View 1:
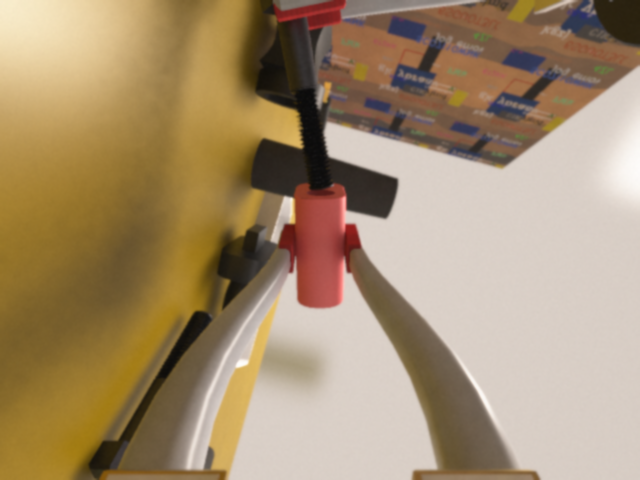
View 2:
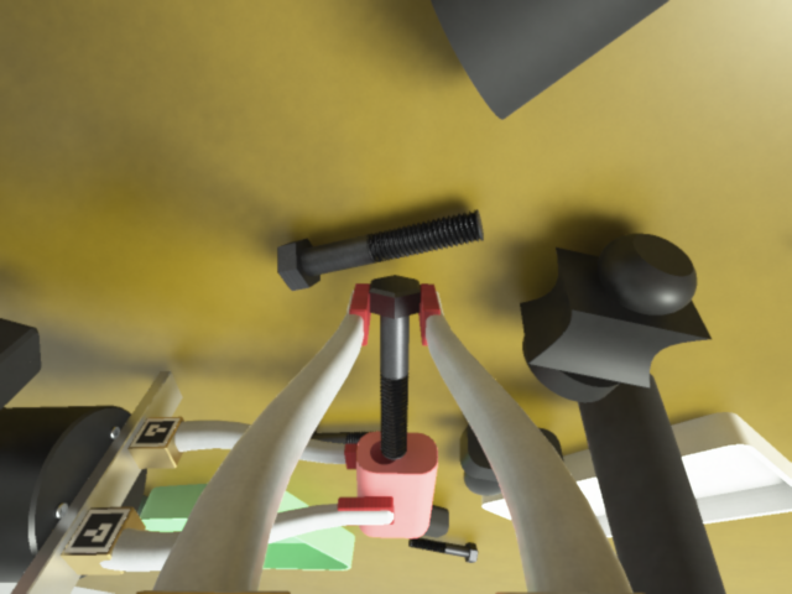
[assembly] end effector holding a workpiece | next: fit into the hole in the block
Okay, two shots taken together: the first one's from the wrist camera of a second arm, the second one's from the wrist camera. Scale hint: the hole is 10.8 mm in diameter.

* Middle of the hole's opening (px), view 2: (384, 452)
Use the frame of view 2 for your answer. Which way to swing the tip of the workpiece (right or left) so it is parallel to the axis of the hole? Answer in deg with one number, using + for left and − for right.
2
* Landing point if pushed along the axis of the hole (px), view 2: (393, 452)
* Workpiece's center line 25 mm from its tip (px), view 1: (309, 118)
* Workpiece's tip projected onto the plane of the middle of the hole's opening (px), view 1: (321, 190)
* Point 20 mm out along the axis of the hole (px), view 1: (320, 136)
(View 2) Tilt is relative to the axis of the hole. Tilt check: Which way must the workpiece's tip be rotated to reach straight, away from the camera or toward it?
The tip must be rotated 10° away from the camera.
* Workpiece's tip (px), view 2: (393, 450)
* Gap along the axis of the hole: 1.4 mm
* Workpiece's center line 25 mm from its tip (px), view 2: (394, 394)
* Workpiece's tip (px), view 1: (321, 187)
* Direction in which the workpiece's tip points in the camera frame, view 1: [0.17, 0.91, 0.37]
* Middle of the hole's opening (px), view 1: (320, 192)
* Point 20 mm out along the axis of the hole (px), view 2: (385, 415)
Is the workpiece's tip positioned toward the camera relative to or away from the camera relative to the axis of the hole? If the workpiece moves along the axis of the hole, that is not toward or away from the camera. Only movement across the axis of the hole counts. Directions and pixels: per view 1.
Away
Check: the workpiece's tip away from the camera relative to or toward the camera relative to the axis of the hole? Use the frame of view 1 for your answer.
Away
